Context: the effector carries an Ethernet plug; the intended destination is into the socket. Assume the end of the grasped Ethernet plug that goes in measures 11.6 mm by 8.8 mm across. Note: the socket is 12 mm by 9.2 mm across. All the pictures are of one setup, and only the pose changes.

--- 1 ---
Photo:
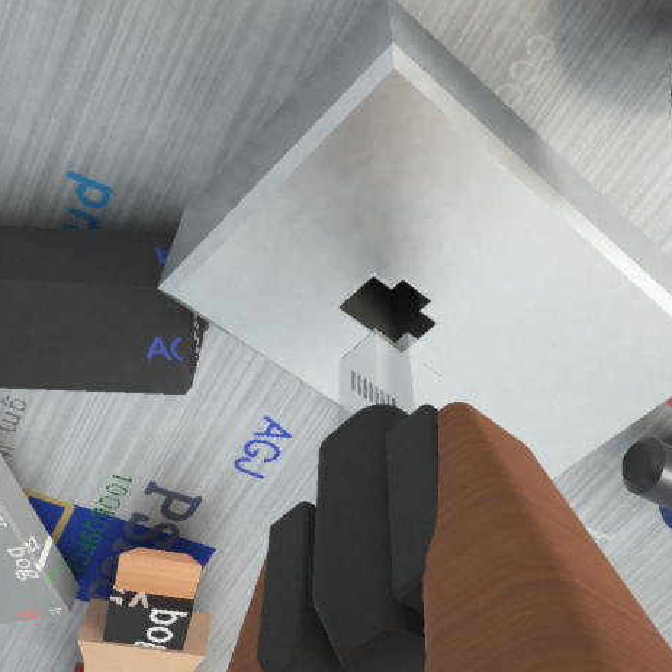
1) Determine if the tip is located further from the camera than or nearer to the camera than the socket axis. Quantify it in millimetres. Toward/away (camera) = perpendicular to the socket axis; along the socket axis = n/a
0.0 mm

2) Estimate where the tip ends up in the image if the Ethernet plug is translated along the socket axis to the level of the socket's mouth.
(388, 315)

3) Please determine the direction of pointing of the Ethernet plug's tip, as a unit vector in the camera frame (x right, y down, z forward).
[-0.04, -0.52, 0.85]

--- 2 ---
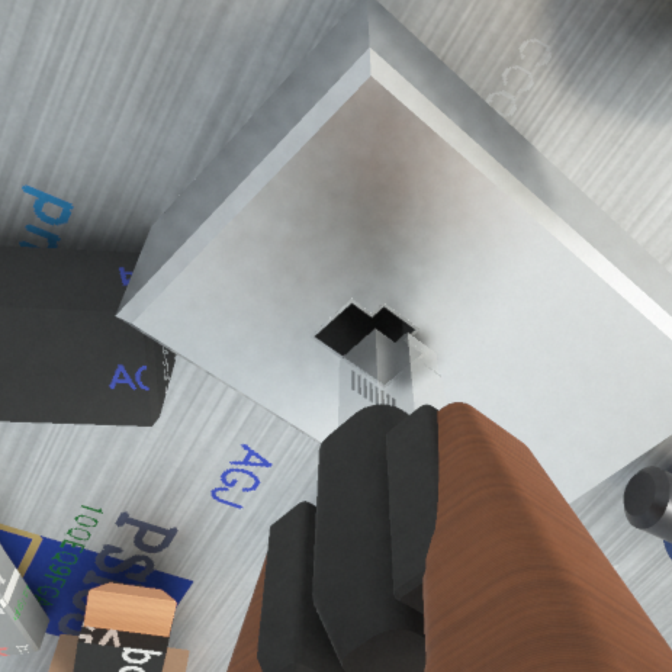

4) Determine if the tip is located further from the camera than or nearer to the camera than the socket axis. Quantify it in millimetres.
further, 2.8 mm

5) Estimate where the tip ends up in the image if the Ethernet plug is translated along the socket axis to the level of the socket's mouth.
(390, 361)

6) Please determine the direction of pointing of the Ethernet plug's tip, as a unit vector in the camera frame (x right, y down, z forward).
[-0.04, -0.52, 0.85]

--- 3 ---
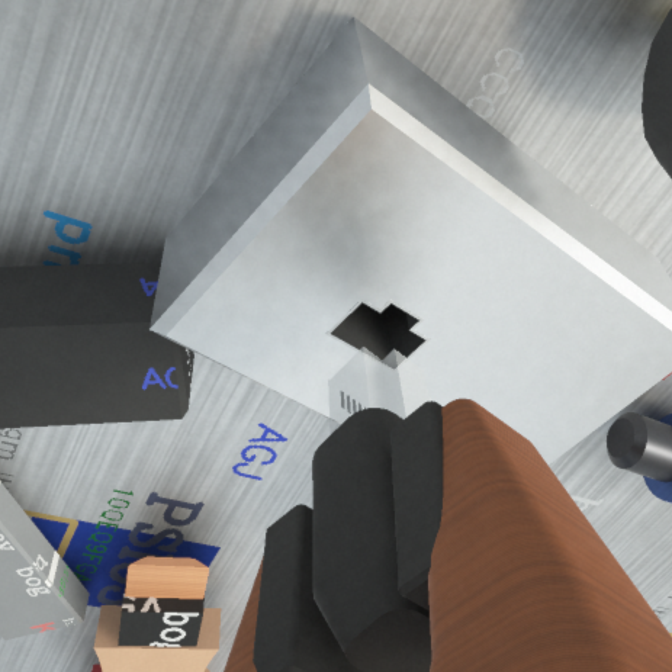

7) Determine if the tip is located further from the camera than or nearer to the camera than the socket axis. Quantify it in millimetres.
nearer, 2.1 mm

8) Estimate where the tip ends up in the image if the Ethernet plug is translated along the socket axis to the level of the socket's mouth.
(370, 326)

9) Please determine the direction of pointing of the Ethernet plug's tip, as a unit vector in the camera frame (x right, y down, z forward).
[-0.08, -0.42, 0.91]

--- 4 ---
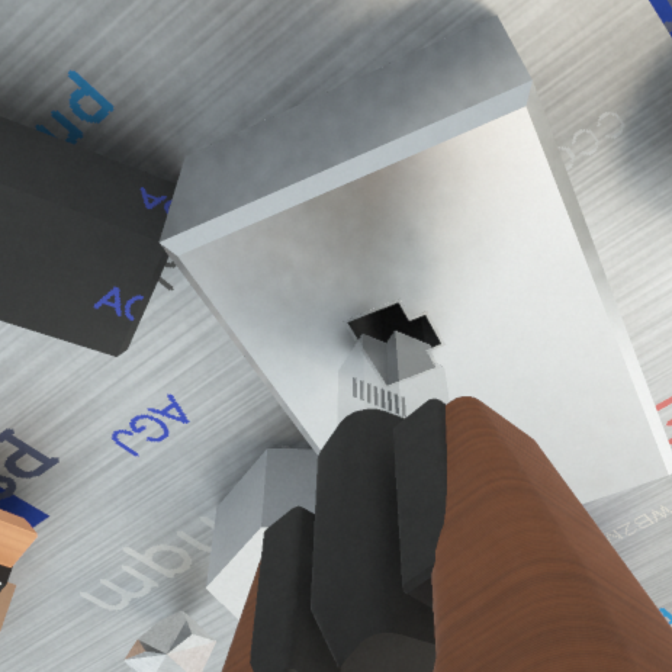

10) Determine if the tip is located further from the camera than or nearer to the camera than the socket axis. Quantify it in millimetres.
further, 1.7 mm

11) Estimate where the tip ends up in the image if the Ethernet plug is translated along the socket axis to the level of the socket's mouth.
(390, 355)

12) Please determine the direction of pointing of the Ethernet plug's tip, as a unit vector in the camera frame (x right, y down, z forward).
[-0.04, -0.52, 0.85]

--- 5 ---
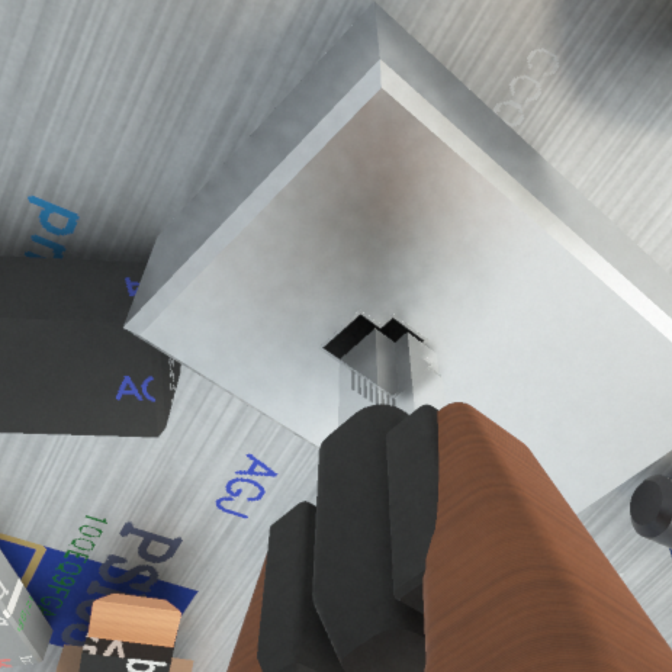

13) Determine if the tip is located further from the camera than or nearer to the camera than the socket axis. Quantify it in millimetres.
further, 1.8 mm

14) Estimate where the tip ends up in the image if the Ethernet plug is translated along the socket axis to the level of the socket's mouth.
(391, 366)

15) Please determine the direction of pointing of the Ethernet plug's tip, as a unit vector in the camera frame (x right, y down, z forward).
[-0.04, -0.52, 0.85]

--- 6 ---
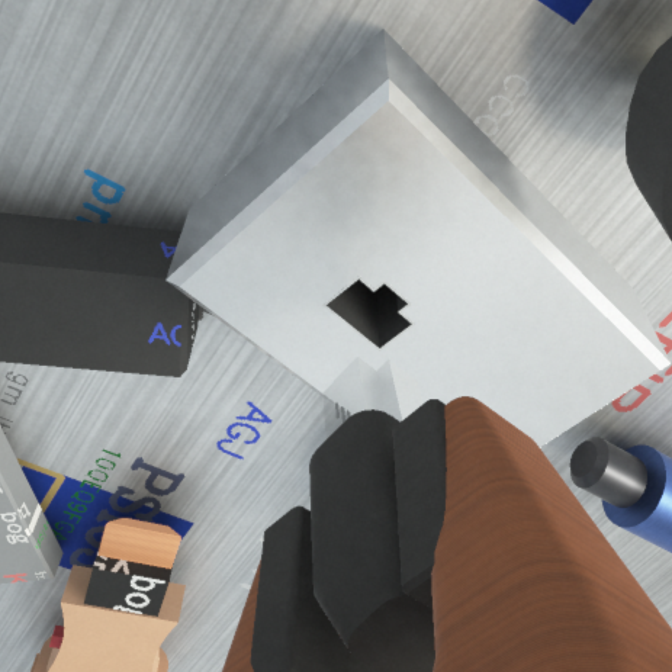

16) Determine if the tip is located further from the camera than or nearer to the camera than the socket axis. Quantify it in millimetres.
nearer, 4.0 mm

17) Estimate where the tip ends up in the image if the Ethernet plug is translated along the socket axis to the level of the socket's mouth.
(370, 293)

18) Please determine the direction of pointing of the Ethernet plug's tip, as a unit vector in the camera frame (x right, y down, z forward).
[-0.11, -0.35, 0.93]

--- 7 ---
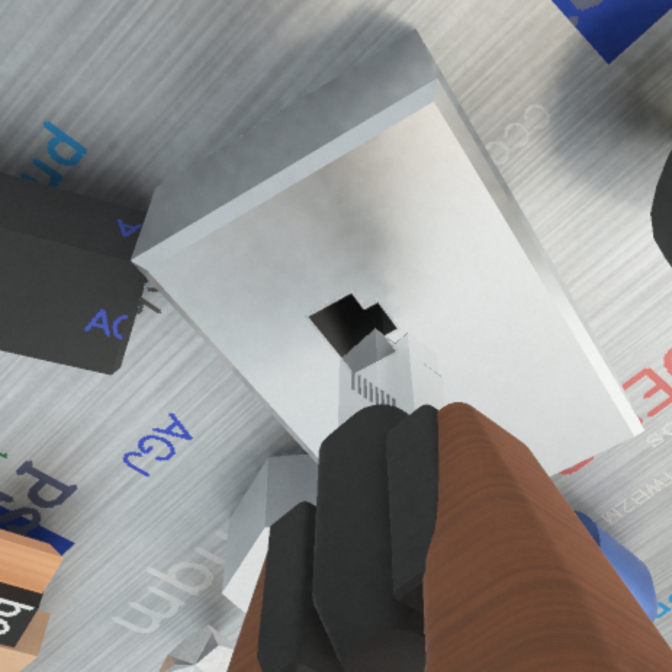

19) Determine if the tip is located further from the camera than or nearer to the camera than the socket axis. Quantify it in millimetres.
nearer, 2.7 mm

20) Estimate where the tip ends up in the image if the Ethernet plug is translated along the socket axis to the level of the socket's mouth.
(383, 314)

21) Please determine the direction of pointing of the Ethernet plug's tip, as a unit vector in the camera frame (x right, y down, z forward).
[-0.04, -0.52, 0.85]

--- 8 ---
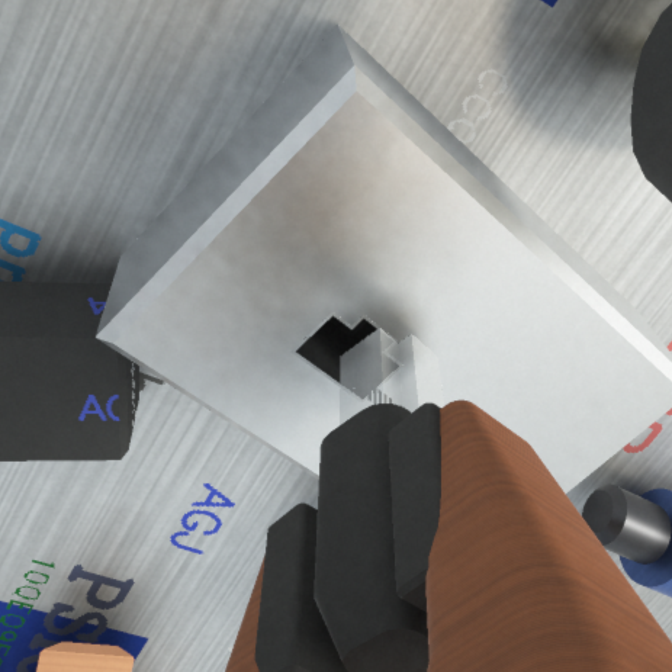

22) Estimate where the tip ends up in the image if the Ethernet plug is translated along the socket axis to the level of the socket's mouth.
(387, 352)

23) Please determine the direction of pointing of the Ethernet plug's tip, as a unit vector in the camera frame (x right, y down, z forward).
[-0.04, -0.52, 0.85]
